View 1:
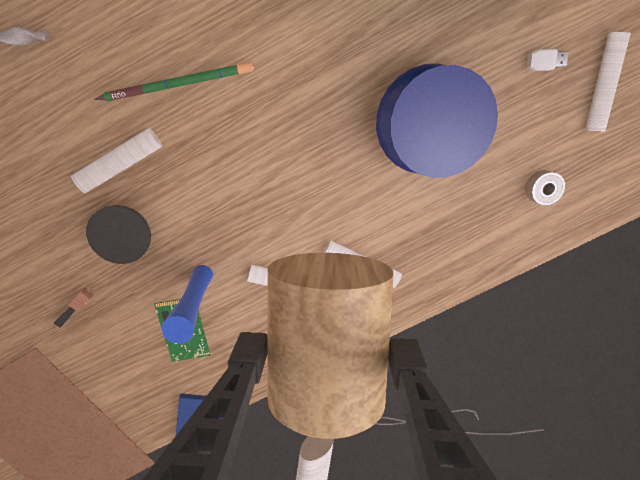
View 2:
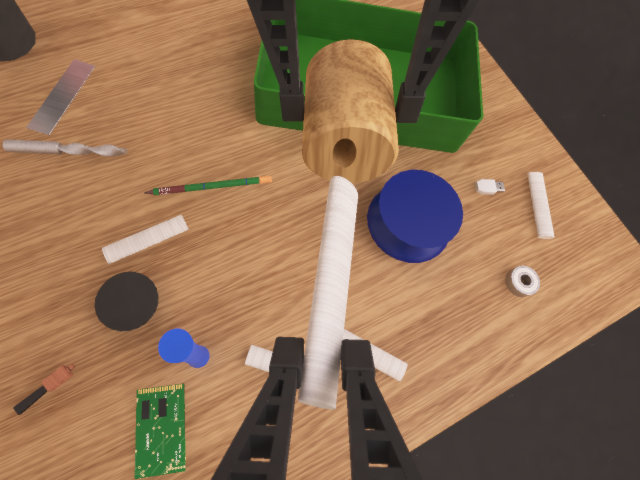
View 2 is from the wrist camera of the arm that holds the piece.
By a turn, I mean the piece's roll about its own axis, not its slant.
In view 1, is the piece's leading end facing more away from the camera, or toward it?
toward
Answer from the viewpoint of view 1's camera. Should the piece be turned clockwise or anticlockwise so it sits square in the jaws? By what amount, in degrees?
anticlockwise, 26 deg
